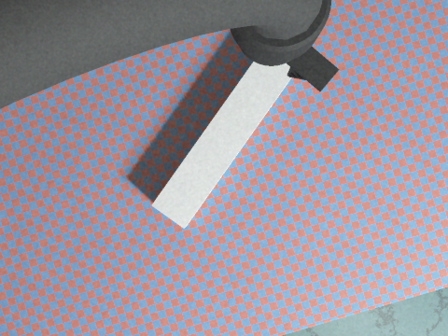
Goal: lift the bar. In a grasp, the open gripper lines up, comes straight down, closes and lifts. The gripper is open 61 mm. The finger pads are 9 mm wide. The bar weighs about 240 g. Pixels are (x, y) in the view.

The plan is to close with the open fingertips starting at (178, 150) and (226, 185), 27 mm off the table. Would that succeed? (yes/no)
yes
